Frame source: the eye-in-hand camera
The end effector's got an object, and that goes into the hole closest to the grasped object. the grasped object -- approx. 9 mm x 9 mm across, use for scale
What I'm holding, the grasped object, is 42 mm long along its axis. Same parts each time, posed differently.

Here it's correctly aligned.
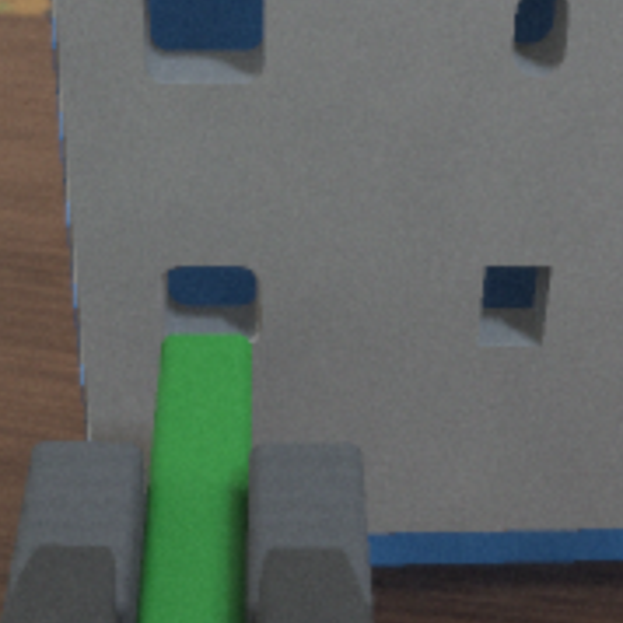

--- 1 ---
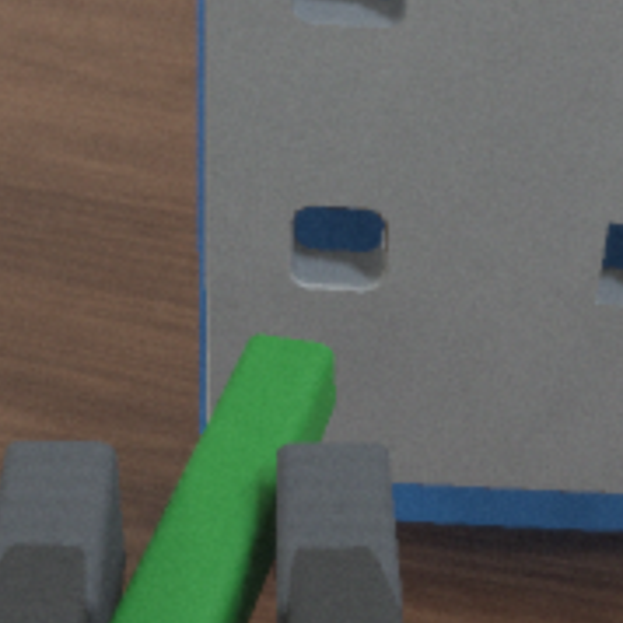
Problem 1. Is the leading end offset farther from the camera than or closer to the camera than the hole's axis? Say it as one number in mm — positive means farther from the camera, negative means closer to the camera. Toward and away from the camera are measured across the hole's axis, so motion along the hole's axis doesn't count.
3.7
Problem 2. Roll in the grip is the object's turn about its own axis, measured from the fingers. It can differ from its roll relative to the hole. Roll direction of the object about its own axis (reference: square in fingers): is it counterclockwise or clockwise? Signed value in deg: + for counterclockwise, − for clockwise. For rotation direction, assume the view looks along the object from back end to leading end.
1.7
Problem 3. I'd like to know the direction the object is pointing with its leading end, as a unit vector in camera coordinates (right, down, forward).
[0.27, -0.51, 0.82]
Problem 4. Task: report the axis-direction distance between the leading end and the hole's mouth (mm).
17.7 mm

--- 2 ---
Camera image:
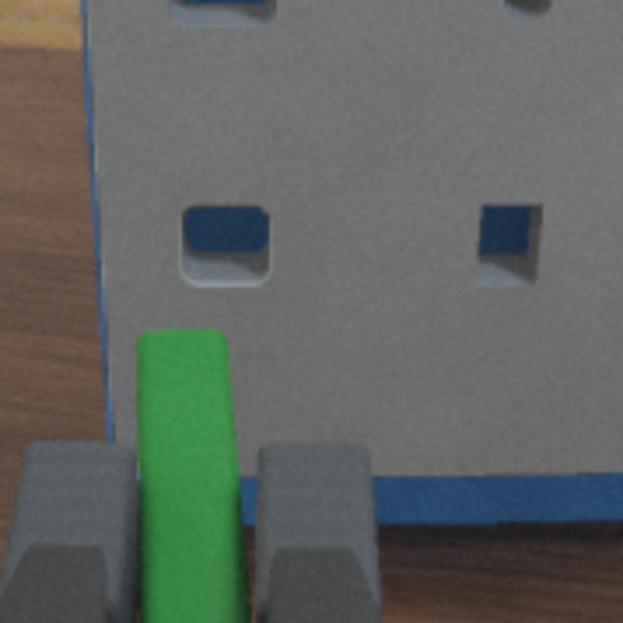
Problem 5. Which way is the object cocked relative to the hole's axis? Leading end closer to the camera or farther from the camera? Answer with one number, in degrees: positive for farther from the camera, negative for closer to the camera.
-4.9
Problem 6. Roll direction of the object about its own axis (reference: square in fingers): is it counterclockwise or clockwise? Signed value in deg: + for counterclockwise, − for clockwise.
-0.2
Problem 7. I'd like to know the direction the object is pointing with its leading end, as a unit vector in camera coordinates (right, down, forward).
[-0.08, -0.55, 0.83]
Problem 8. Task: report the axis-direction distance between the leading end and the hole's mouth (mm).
24.0 mm
